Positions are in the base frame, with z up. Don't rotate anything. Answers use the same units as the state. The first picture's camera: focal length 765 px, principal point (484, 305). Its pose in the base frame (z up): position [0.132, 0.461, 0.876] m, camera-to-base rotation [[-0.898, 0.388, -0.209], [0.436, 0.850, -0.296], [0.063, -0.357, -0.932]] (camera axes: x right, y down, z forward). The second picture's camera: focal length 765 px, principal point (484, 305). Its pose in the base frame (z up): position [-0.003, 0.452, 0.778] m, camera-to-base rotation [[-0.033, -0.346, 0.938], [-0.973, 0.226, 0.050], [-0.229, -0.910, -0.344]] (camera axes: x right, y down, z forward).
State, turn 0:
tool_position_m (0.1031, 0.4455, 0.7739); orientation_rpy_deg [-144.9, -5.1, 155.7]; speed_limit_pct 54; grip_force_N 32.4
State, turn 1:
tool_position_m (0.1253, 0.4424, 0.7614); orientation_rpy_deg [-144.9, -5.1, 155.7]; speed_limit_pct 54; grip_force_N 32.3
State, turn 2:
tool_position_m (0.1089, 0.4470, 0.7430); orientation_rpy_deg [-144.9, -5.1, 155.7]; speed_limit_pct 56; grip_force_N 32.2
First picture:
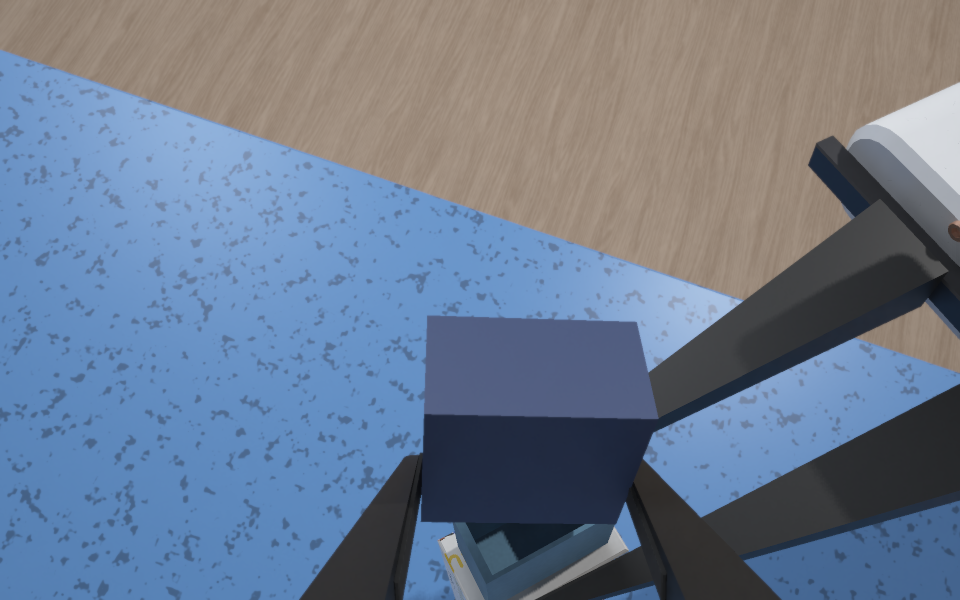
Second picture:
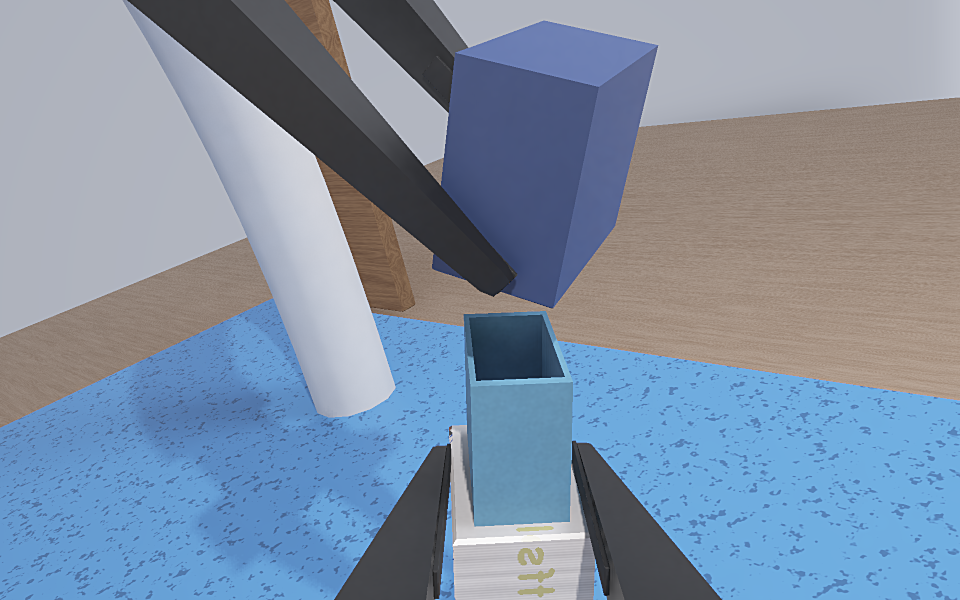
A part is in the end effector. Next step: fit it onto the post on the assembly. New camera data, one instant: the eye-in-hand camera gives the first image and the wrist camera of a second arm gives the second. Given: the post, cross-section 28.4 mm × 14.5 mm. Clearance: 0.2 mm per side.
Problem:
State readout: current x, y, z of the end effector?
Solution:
(0.1089, 0.4470, 0.7430)

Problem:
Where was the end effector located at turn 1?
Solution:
(0.1253, 0.4424, 0.7614)

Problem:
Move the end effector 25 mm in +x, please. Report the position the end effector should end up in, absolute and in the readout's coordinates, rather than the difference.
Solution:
(0.1339, 0.4470, 0.7430)
